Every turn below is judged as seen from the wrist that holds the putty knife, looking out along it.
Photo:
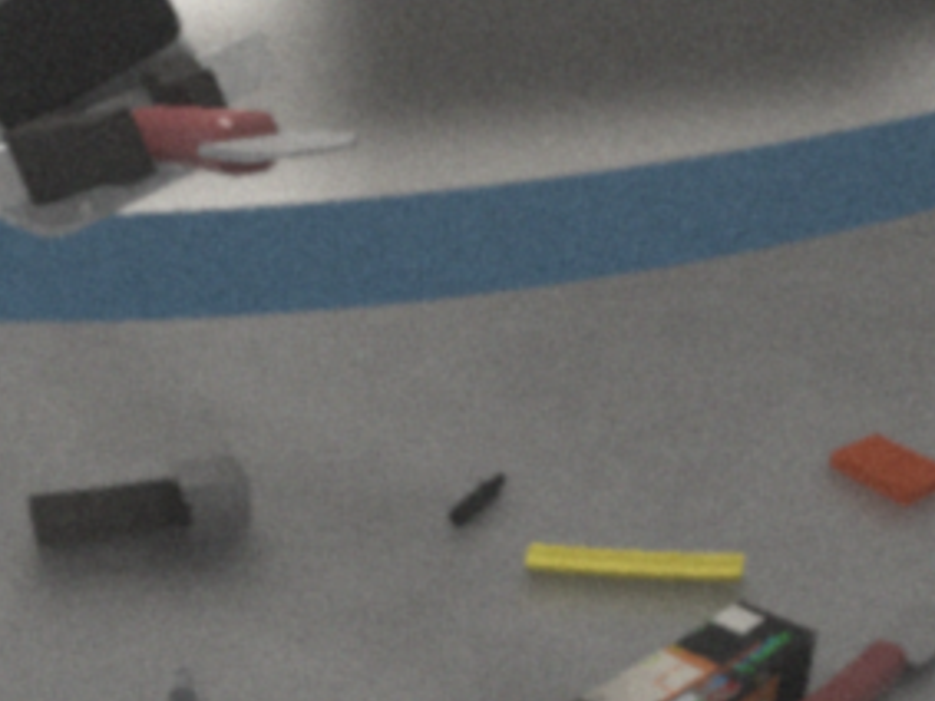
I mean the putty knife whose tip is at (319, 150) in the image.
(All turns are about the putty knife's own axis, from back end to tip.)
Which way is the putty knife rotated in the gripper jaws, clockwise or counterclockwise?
counterclockwise
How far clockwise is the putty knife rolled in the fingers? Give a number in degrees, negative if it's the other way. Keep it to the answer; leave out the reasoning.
-18
